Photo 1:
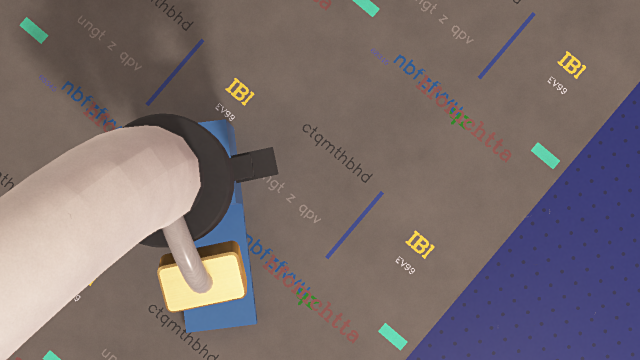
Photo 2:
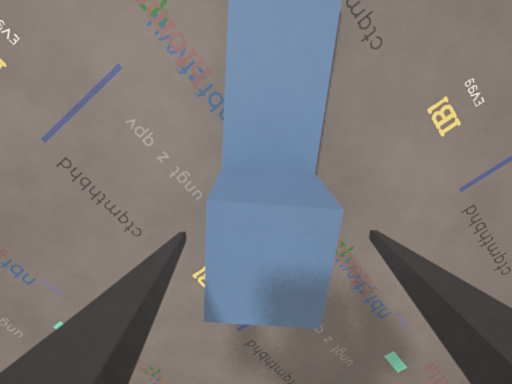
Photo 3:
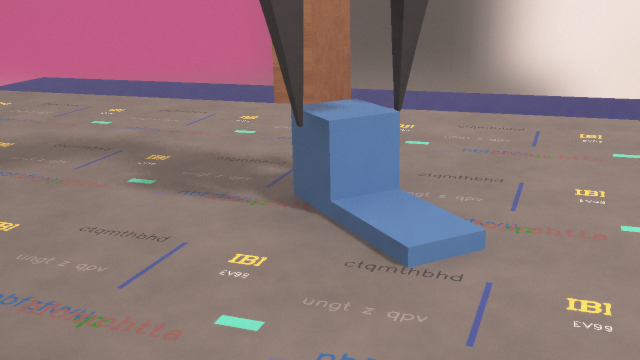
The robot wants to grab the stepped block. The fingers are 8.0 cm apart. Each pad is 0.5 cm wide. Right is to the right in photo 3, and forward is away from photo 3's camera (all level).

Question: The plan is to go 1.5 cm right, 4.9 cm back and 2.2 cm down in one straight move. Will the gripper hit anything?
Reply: No.
